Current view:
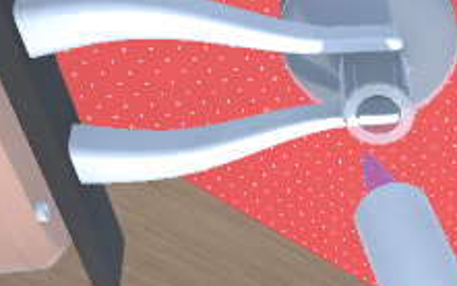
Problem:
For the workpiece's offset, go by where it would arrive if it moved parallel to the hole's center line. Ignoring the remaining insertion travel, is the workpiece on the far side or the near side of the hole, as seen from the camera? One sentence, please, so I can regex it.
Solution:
It is on the near side.

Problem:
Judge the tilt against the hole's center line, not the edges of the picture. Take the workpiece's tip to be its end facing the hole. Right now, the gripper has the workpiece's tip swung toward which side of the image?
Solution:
Left

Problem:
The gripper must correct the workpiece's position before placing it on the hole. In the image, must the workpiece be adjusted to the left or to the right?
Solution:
To the right

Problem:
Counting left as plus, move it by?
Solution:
-3.4 mm

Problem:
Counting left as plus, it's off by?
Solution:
3.4 mm
